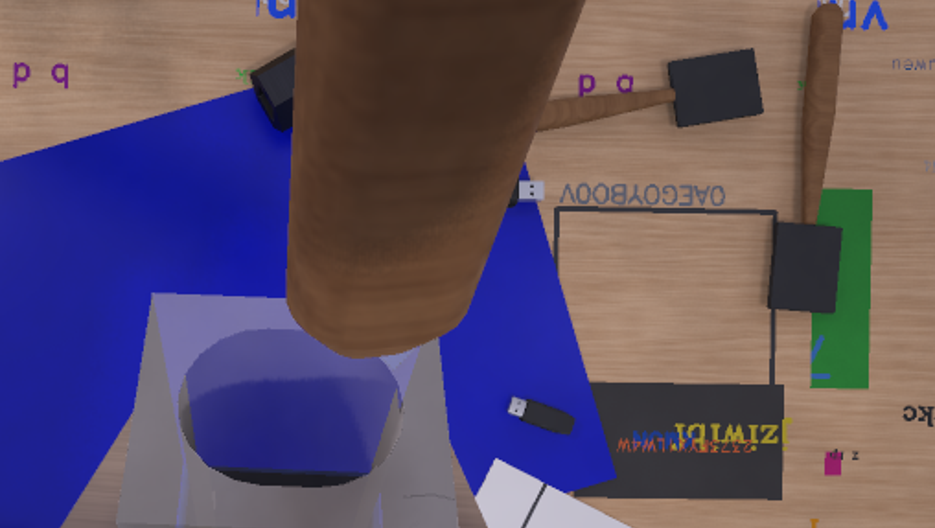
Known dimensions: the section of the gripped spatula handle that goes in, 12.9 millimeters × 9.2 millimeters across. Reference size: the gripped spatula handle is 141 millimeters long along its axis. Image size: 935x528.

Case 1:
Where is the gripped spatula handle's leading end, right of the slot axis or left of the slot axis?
Right

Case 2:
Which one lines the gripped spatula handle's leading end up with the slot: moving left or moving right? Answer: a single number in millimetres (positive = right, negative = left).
-5

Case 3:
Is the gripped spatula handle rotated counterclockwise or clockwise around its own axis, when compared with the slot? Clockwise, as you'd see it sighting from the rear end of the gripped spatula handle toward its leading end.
Counterclockwise

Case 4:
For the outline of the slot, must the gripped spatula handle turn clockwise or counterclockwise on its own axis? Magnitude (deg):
10° clockwise

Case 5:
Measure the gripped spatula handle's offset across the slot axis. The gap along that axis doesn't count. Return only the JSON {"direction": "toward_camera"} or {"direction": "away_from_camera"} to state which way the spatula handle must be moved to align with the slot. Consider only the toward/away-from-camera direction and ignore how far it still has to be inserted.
{"direction": "toward_camera"}

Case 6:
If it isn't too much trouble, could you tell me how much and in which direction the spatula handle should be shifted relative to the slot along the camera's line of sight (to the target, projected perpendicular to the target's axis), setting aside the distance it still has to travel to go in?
1 mm toward the camera

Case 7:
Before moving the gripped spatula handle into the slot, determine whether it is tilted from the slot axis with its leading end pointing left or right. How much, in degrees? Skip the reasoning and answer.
1° right
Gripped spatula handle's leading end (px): [370, 326]
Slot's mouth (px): [290, 402]
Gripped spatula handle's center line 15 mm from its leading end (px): [403, 166]
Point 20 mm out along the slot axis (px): [304, 241]
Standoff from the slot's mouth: 11 mm
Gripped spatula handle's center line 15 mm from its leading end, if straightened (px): [406, 167]
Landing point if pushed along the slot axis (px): [353, 402]
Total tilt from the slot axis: 1°
